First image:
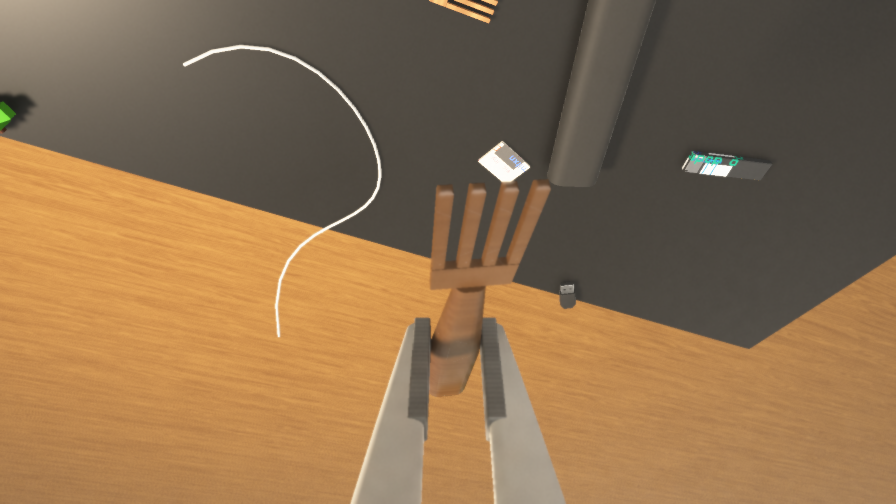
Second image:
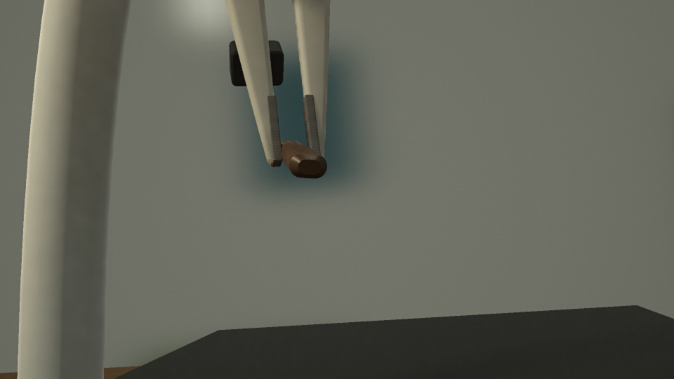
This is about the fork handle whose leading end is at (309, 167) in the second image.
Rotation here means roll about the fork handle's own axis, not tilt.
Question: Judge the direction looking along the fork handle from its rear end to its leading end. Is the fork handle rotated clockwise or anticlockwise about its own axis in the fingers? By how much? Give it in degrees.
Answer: Anticlockwise, 6.4°
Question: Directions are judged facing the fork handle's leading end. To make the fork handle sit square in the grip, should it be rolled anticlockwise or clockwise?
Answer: Anticlockwise
